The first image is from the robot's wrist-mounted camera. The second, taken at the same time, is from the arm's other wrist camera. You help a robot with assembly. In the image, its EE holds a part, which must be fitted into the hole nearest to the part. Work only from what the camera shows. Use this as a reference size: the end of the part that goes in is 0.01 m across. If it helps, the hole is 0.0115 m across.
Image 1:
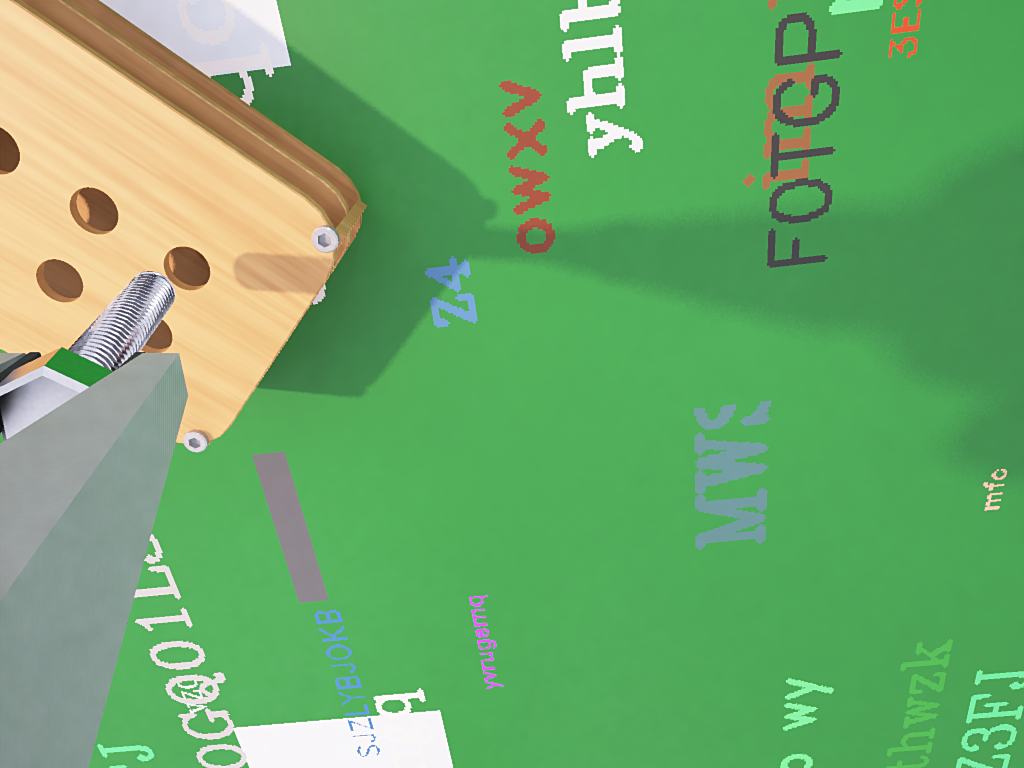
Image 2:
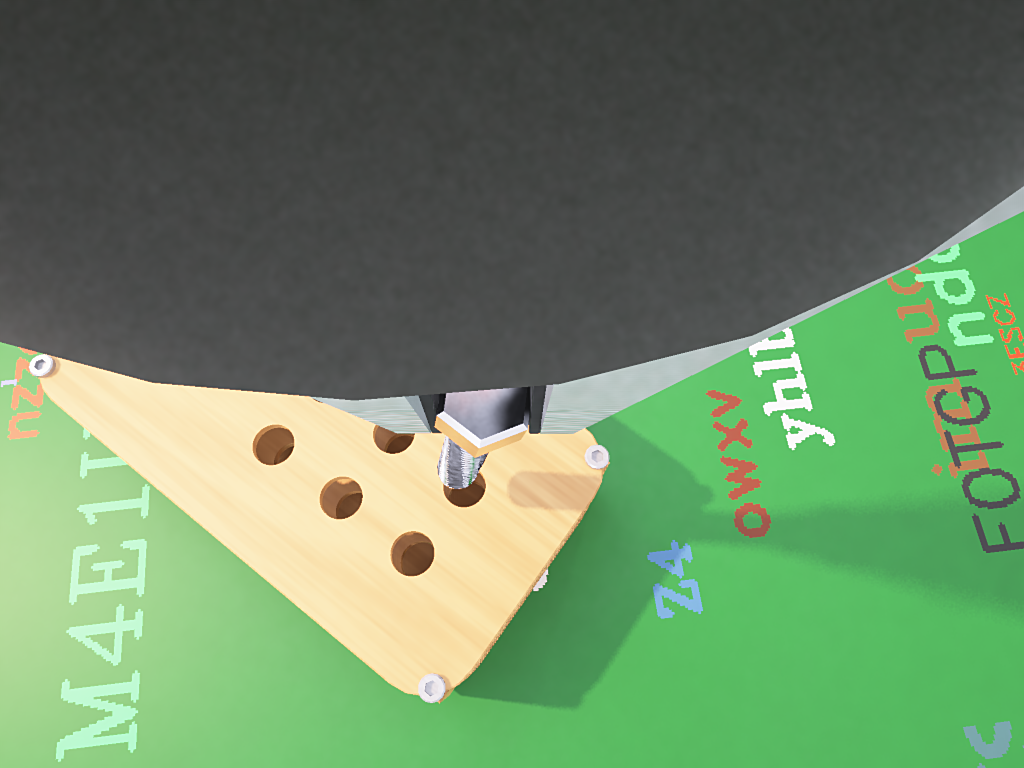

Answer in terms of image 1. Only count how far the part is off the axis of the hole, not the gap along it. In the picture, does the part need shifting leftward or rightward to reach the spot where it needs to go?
It needs shifting rightward.
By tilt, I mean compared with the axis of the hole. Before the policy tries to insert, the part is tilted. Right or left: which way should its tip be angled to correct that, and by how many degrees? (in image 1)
Right, 9 degrees
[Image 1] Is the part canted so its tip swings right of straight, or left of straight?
Left
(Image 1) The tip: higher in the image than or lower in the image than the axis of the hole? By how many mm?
higher, 0.4 mm
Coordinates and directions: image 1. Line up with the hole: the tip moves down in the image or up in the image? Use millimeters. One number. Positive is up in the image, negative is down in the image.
-0.4
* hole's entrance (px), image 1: (187,268)
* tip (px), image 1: (153,290)
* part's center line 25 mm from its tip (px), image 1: (119,334)
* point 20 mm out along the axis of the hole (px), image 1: (152,296)
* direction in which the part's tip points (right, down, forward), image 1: [-0.15, -0.44, 0.88]
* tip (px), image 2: (457,469)
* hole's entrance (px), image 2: (464,485)
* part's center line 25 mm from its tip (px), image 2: (467,444)
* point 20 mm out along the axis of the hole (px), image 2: (459,469)
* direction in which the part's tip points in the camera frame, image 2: [-0.15, 0.33, 0.93]
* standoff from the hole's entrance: 17.4 mm
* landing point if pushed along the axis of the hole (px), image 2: (461,484)
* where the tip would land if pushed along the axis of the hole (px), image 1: (183,267)
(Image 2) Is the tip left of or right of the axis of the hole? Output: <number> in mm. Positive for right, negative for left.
-0.8
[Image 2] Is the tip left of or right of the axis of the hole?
left
